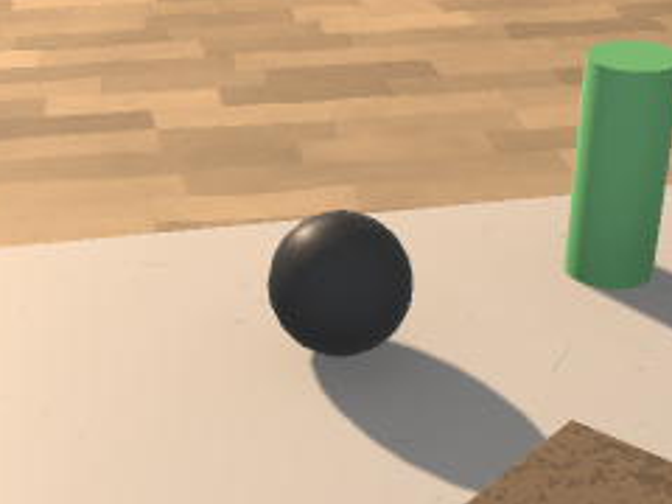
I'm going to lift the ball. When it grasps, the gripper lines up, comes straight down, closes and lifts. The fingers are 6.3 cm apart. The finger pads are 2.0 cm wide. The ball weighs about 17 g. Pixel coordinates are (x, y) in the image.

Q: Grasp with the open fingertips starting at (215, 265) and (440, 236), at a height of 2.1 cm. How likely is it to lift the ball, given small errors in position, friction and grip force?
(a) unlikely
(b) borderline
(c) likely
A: b
